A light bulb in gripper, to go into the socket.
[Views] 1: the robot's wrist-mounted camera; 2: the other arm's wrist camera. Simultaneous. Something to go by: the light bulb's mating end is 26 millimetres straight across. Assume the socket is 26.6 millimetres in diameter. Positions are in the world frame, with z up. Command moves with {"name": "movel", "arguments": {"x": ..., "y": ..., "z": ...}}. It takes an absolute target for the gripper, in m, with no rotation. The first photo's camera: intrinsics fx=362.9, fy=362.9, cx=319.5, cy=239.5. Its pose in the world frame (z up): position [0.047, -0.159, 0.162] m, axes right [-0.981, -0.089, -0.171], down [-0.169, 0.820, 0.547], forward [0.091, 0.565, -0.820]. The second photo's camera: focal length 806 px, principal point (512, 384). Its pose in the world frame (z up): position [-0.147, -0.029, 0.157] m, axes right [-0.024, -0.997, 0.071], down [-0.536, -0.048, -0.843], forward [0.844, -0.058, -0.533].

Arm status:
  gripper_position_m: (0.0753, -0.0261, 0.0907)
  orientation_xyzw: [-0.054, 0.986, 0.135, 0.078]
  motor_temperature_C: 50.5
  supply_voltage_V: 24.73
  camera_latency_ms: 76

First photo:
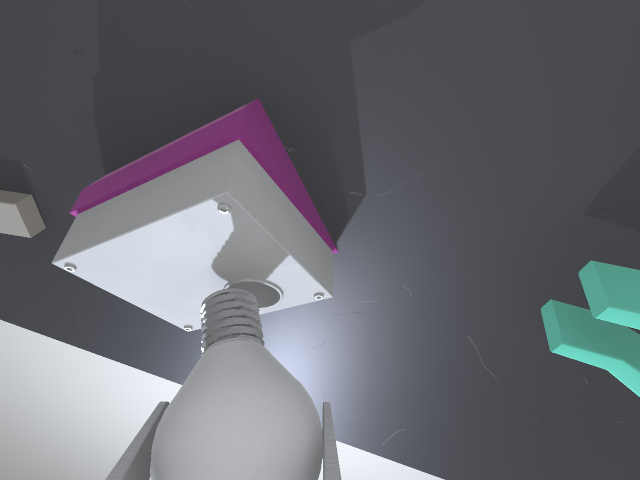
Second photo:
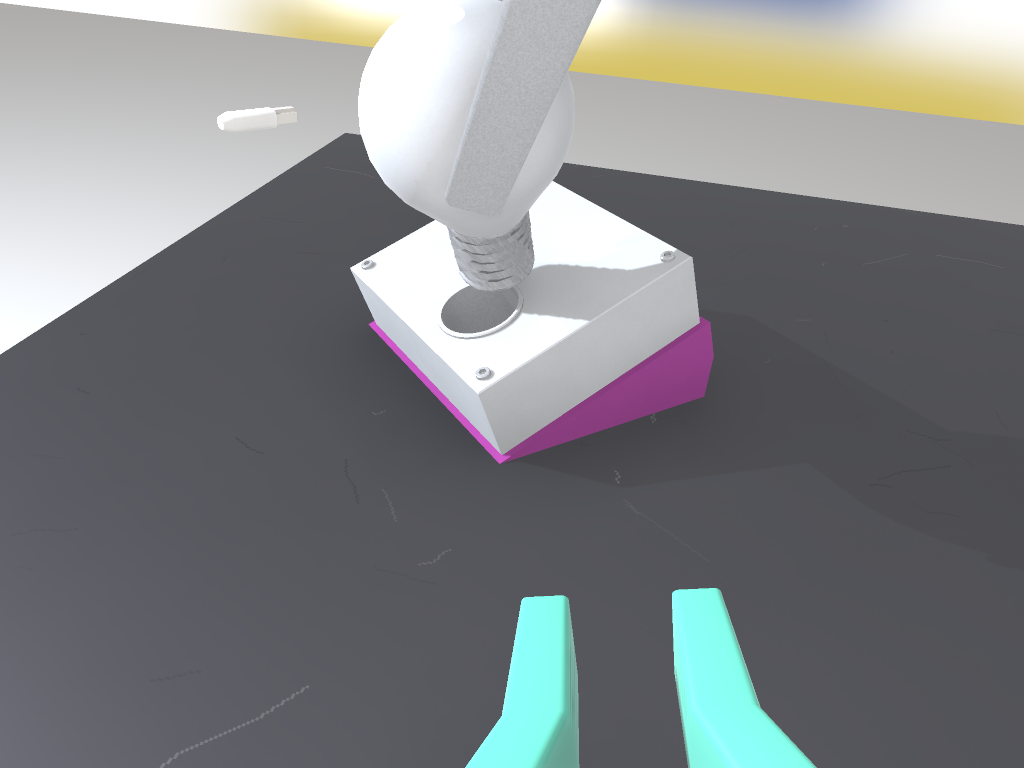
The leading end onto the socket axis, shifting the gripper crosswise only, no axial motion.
{"name": "movel", "arguments": {"x": 0.0670, "y": -0.0184, "z": 0.0864}}

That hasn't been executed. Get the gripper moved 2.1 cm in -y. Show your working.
Now at (0.0753, -0.0261, 0.0907)
Move by (0.0000, -0.0210, 0.0000)
x: 0.0753 + 0.0000 = 0.0753
y: -0.0261 - 0.0210 = -0.0471
z: 0.0907 + 0.0000 = 0.0907
Answer: {"name": "movel", "arguments": {"x": 0.0753, "y": -0.0471, "z": 0.0907}}

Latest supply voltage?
24.73 V
